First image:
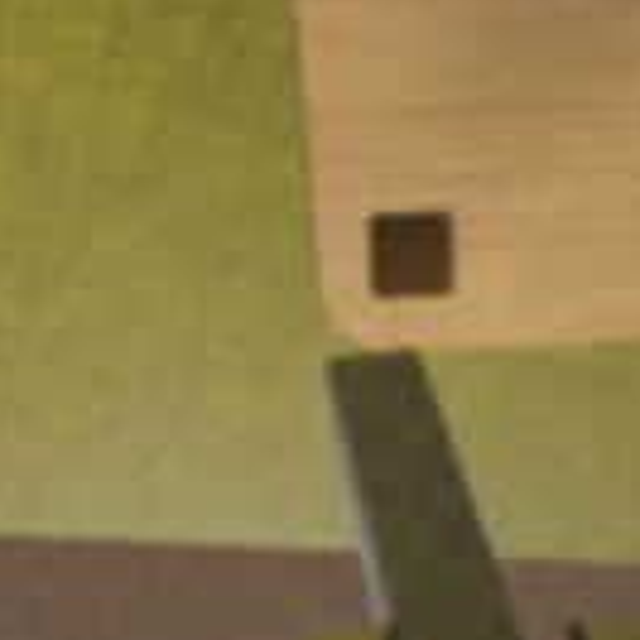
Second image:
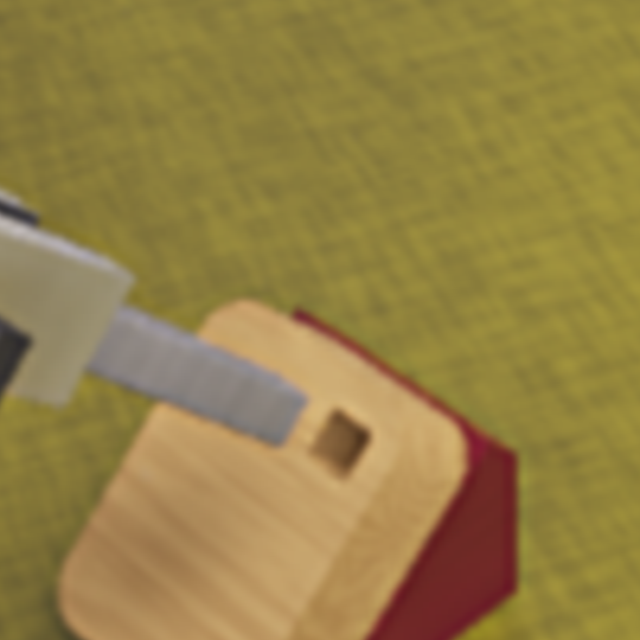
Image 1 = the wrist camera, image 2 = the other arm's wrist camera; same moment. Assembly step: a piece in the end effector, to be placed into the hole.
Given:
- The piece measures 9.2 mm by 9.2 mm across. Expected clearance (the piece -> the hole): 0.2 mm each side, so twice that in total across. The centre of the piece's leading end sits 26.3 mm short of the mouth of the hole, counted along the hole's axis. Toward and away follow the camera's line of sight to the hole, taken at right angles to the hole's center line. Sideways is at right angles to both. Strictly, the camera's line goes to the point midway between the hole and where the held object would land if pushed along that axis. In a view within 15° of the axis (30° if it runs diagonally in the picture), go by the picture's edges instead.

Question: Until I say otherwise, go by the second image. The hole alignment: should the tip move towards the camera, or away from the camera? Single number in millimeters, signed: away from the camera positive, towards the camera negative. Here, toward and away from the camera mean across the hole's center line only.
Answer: 5.7
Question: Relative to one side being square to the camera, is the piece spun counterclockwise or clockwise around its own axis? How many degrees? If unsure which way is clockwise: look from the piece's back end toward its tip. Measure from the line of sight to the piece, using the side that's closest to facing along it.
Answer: Can't tell exactly from this view: somewhere between 14° clockwise and 17° counterclockwise. A closer look or another angle would help.
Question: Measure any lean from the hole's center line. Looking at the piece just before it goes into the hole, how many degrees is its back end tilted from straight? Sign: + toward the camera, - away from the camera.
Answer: -6°
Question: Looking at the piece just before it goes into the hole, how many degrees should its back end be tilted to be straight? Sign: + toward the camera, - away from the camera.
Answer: +6°
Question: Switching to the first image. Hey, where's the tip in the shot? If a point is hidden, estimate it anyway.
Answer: (375, 394)
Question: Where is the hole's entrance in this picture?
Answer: (412, 255)
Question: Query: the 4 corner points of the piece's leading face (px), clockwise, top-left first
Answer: (327, 359), (415, 348), (420, 428), (336, 438)
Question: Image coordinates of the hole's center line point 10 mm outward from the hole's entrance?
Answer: (418, 293)
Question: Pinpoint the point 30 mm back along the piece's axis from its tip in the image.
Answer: (426, 566)
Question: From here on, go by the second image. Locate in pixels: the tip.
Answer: (278, 411)
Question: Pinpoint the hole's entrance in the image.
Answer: (338, 445)
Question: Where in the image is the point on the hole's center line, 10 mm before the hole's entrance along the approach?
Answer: (304, 432)
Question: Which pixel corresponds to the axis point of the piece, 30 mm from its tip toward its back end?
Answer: (142, 353)
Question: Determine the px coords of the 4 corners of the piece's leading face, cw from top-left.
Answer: (274, 374), (310, 398), (282, 448), (246, 423)
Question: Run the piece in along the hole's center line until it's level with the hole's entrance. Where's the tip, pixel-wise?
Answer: (370, 447)
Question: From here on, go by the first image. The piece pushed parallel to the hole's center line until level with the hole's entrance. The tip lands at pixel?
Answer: (366, 281)
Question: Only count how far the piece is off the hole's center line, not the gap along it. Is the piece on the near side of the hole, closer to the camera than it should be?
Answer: No
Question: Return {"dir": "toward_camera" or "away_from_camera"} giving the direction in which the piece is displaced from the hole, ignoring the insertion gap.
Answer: {"dir": "away_from_camera"}
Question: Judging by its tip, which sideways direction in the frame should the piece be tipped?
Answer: Right
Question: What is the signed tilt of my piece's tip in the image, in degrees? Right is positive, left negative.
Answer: -6°
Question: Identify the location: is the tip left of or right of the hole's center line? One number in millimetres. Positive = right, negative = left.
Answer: -5.4
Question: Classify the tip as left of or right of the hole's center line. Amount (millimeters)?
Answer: left, 5.4 mm
